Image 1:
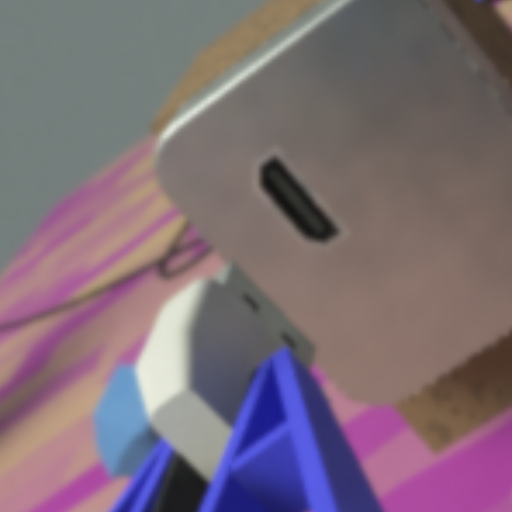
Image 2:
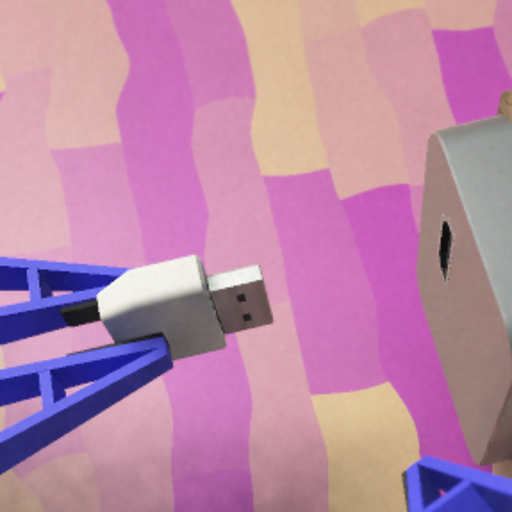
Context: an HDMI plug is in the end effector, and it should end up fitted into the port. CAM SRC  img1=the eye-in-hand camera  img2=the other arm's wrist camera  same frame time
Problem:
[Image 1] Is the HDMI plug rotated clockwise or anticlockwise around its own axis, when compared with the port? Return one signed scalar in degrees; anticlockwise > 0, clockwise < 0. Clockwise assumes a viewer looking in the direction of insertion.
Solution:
2.6
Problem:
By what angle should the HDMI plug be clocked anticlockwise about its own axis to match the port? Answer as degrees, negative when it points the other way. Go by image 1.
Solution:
-2.6
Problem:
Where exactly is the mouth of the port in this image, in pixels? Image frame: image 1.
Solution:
x=295, y=203
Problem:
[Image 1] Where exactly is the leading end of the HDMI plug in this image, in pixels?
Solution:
x=260, y=314
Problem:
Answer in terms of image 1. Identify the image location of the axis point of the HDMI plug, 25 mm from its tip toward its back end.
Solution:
x=220, y=443
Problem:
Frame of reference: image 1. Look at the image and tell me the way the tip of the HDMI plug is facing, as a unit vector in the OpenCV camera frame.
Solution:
[0.01, -0.33, 0.94]
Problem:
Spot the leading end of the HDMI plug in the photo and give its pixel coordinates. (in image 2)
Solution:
x=266, y=290
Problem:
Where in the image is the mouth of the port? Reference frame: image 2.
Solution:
x=445, y=248
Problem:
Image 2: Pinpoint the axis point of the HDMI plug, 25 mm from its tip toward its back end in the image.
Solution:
x=120, y=325
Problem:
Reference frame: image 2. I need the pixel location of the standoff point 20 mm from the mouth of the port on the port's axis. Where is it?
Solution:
x=330, y=275
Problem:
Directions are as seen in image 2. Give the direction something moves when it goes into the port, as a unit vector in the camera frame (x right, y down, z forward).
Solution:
[0.97, -0.24, 0.05]
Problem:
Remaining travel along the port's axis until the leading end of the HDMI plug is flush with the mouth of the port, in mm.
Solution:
31 mm
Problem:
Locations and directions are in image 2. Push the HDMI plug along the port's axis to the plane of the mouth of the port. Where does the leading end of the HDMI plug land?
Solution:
x=445, y=248
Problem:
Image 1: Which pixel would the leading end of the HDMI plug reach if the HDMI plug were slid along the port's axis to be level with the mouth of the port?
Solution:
x=295, y=203
